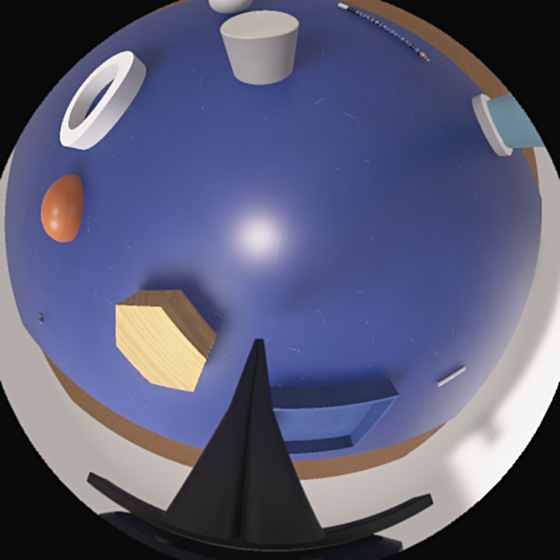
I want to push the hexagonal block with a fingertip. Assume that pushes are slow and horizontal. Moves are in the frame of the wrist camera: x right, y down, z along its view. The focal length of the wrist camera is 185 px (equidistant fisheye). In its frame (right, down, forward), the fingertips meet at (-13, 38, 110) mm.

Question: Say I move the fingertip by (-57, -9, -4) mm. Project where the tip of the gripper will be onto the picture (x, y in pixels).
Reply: (174, 323)

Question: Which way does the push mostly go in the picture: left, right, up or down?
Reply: left

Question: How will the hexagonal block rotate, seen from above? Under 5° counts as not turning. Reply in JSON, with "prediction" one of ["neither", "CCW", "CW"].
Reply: {"prediction": "CCW"}
